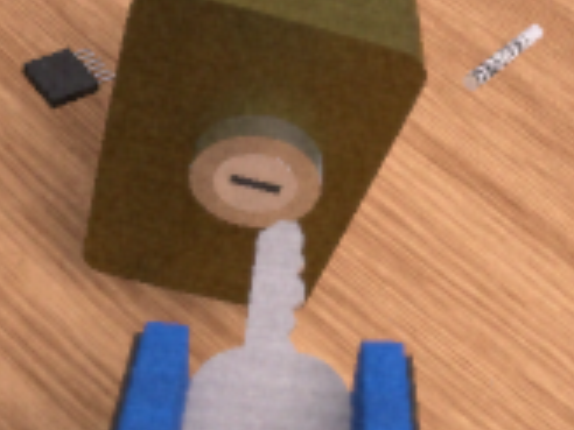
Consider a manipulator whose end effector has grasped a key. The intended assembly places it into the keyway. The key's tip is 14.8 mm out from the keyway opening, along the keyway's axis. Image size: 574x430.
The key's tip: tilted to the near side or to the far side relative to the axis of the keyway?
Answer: Near side

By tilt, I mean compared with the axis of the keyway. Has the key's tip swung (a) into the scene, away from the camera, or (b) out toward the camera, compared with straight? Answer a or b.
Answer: b

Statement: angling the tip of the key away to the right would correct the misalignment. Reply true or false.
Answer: false
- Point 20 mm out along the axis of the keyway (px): (245, 274)
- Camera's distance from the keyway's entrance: 14.5 cm
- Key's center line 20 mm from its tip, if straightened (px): (282, 330)
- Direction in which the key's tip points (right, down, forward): [0.08, -0.73, 0.68]
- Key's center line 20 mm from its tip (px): (276, 334)
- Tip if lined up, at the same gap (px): (248, 249)

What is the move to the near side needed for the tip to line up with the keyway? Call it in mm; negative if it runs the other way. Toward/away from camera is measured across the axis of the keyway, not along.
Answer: -7

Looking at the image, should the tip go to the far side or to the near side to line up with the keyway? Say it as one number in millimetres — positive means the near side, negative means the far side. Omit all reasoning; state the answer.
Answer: -7
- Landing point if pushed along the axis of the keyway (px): (292, 159)
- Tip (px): (288, 224)

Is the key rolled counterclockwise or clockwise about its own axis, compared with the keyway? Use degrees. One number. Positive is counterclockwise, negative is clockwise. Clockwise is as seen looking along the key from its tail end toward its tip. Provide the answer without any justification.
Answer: 13.3

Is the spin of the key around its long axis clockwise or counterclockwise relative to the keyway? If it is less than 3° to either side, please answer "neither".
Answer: Counterclockwise
